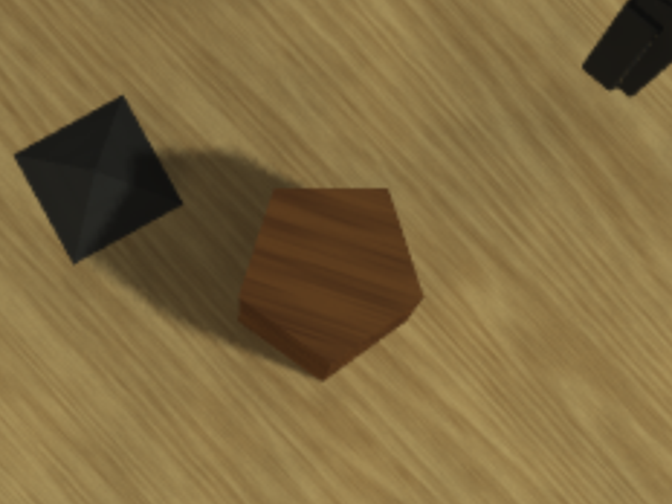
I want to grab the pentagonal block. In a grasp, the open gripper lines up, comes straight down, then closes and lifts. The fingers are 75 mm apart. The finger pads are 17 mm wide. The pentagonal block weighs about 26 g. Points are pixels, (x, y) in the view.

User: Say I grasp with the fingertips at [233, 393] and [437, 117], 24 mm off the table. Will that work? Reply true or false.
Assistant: true
